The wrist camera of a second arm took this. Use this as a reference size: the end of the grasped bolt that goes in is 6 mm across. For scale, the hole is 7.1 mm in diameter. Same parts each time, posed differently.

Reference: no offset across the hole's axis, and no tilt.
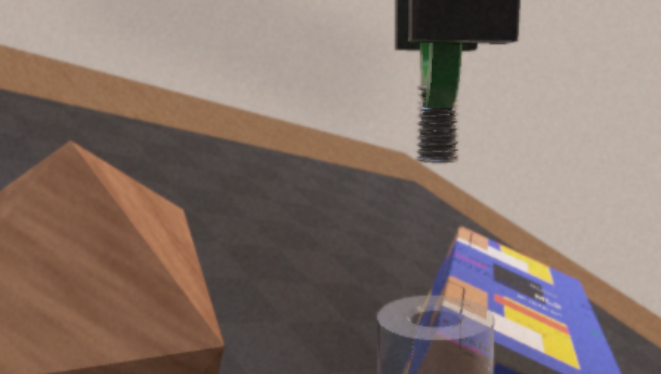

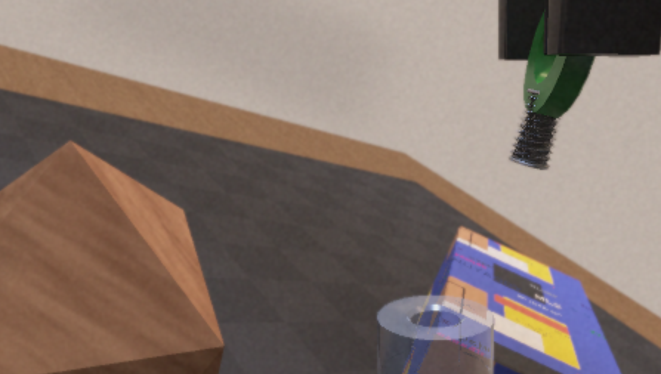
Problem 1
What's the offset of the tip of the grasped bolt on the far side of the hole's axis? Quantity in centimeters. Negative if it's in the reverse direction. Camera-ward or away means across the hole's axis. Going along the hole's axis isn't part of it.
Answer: 0.24
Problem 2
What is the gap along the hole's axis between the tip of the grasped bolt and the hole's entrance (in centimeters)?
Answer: 2.14 cm

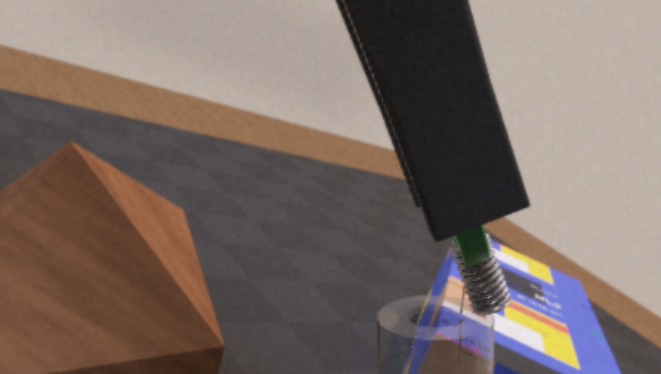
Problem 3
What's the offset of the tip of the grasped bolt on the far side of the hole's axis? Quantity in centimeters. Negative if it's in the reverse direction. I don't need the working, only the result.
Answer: 0.15
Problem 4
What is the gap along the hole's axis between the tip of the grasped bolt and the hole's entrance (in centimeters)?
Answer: 0.11 cm
